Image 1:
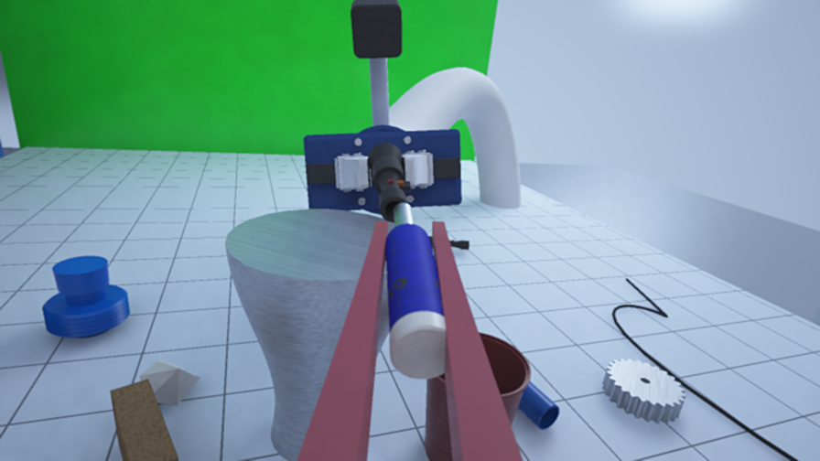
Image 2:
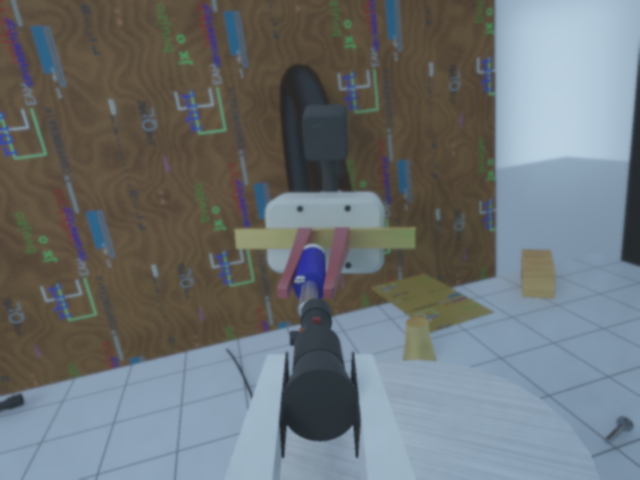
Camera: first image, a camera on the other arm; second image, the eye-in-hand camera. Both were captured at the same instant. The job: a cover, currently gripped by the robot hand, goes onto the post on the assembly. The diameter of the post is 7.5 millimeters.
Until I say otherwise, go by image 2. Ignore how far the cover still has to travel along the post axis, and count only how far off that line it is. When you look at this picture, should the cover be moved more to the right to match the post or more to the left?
left
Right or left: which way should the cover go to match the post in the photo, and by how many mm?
Left, 3 mm
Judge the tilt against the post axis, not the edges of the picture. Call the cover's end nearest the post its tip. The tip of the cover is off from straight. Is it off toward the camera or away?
away
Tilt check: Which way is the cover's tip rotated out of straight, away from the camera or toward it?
The tip is rotated 2° away from the camera.
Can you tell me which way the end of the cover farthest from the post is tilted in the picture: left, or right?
Right
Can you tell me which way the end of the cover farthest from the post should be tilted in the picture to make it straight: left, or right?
Left
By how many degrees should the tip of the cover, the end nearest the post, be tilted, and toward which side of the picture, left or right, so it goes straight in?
2° to the right
